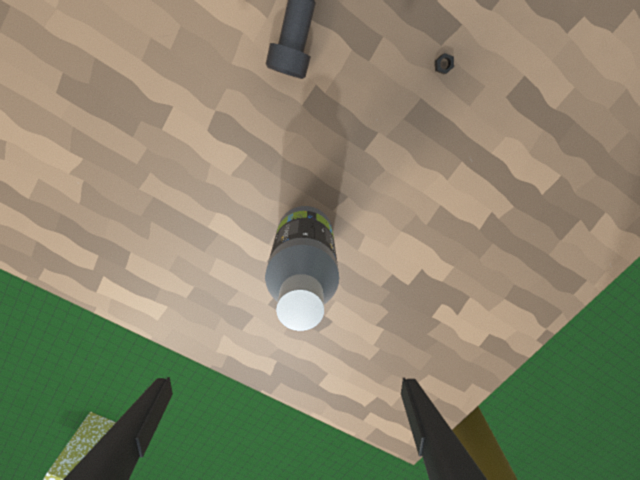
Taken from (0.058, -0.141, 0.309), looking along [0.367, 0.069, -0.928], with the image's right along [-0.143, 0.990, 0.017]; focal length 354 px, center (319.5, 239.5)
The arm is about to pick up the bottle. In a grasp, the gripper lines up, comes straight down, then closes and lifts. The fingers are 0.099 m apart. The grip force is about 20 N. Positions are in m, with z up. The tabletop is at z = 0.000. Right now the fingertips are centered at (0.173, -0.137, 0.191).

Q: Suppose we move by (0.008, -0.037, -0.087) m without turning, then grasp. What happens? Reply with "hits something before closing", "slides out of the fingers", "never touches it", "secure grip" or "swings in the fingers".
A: hits something before closing

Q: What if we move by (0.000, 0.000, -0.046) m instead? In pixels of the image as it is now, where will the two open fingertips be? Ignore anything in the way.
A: (202, 322) and (382, 323)

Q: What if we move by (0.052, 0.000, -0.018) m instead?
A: (185, 434) and (371, 433)

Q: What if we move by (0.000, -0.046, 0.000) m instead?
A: (60, 374) and (296, 375)

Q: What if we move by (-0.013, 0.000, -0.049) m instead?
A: (204, 299) and (386, 300)
